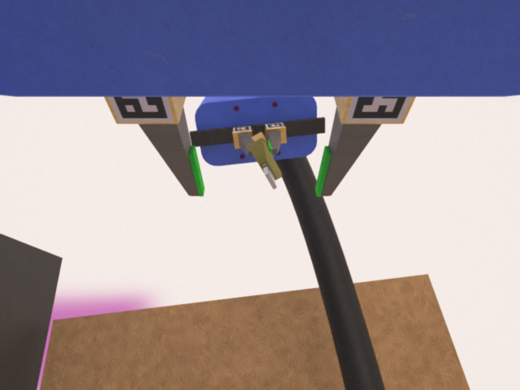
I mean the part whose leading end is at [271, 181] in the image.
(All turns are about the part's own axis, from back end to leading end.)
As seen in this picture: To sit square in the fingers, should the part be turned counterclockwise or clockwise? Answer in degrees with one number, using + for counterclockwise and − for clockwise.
-24
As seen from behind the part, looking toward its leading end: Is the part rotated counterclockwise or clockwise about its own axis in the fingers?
Clockwise
